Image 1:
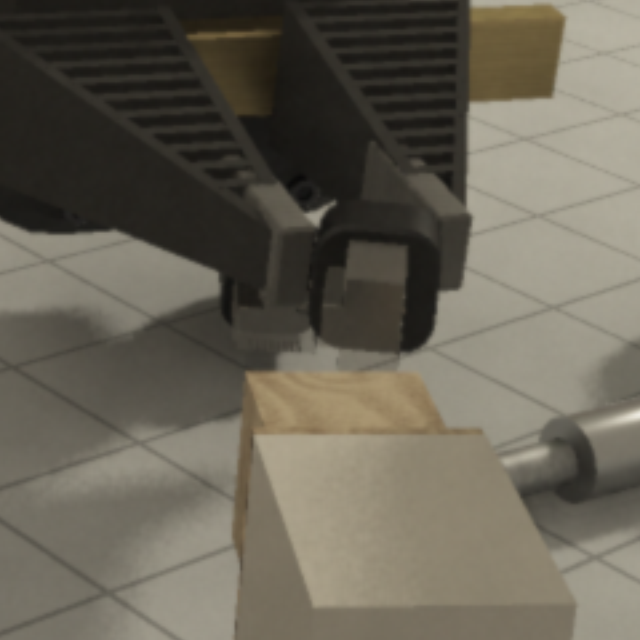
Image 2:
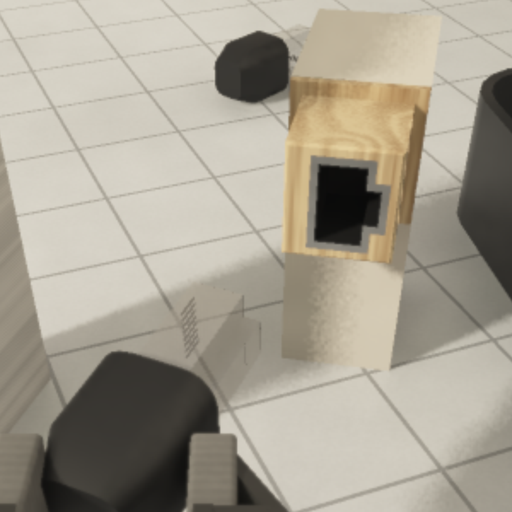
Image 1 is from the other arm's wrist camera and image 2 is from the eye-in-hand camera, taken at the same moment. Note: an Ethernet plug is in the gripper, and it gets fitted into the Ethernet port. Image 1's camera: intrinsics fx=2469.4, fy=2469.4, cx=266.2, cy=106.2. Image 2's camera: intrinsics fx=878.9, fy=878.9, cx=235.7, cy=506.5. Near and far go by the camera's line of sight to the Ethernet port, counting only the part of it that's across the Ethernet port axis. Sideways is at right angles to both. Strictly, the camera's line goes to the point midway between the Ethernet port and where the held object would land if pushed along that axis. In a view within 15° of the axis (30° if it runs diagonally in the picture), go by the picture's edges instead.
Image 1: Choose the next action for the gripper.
Swing the Ethernet plug's back end 9 degrees left and 12 degrees towards the camera, pivoting on its tip. Shift the Ethernet plug 9.4 mm left and 5.6 mm towards the camera. Then slide it straight in.
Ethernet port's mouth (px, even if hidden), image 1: [323, 452]
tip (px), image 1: [370, 330]
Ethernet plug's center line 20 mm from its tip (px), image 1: [375, 278]
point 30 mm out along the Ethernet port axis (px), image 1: [272, 324]
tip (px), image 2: [221, 323]
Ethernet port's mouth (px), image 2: [340, 206]
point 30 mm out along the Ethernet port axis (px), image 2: [309, 327]
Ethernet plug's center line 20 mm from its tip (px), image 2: [144, 434]
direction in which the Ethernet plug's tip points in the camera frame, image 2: [0.43, -0.73, 0.53]
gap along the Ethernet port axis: 30.2 mm
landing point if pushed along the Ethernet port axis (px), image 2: [265, 204]
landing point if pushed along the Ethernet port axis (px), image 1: [433, 459]
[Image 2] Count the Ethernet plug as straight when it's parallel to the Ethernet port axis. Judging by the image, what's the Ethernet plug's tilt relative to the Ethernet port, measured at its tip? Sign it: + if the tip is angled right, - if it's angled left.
12°
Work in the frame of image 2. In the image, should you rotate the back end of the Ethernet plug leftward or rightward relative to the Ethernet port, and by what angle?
Rightward, 12°
